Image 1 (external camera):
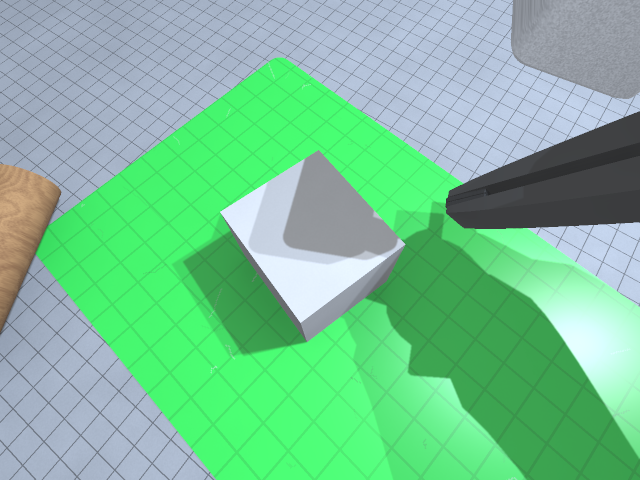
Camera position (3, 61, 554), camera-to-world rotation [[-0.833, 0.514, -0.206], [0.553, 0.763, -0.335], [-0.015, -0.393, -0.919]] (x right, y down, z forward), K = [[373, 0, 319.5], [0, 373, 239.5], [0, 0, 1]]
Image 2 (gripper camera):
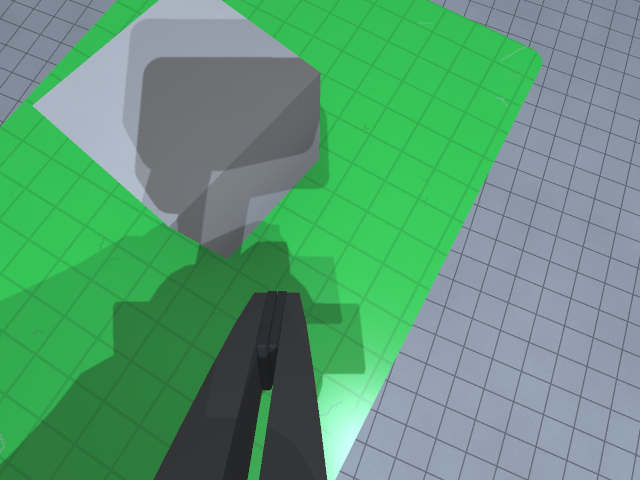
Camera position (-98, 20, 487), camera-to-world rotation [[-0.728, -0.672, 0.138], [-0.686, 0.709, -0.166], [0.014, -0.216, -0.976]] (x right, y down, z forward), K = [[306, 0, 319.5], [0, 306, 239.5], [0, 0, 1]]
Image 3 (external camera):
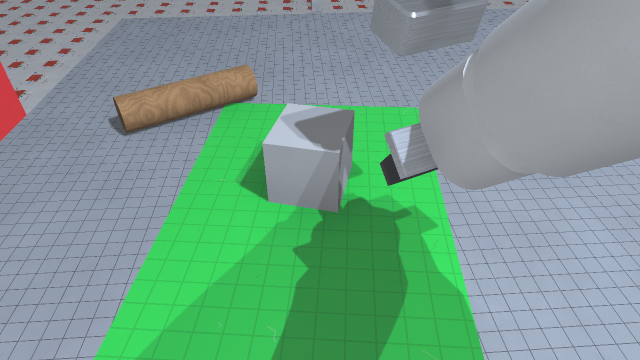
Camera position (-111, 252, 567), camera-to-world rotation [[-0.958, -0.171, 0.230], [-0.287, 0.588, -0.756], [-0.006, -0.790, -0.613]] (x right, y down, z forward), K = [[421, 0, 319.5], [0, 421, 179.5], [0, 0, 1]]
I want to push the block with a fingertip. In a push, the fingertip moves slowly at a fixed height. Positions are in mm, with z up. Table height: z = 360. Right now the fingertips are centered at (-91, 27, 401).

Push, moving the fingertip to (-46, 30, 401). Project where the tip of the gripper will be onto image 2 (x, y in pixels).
(161, 209)

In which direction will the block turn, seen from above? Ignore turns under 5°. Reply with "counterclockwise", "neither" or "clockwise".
clockwise

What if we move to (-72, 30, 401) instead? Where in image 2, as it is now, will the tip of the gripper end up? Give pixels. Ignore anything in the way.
(223, 270)

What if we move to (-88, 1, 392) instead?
(334, 243)

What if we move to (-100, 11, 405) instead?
(344, 291)

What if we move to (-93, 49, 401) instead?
(224, 378)

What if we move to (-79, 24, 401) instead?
(256, 274)
